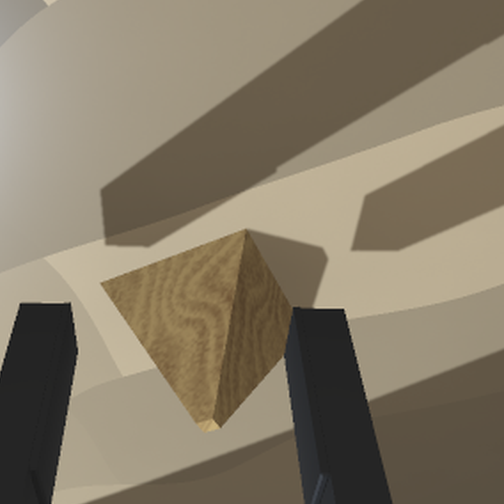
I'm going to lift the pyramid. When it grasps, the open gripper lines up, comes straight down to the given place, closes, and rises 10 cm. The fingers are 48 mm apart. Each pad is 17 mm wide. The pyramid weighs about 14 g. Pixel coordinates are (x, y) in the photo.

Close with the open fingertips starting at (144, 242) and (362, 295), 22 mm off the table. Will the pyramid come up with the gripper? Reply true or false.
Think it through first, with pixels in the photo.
Way in: clear.
Between the pads: nothing. They close 15 mm to the side of it.
Answer: false
